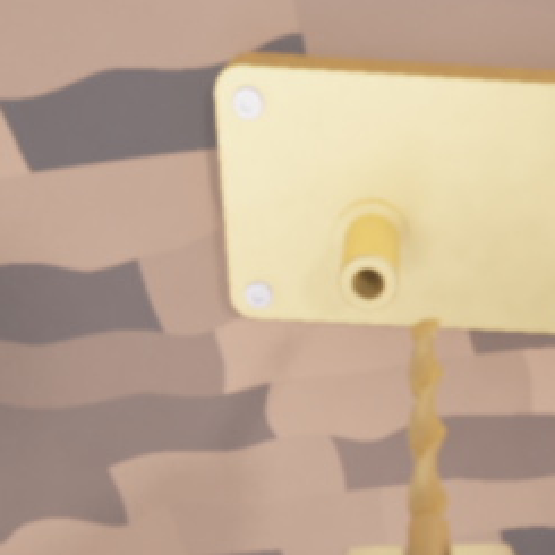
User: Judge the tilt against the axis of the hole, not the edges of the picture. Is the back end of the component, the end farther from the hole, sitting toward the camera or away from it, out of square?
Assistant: Away from it

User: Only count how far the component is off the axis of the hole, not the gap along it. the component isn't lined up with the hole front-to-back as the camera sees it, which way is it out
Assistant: forward, toward the camera

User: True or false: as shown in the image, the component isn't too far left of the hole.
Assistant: True

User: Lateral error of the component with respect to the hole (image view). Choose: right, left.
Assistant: Right
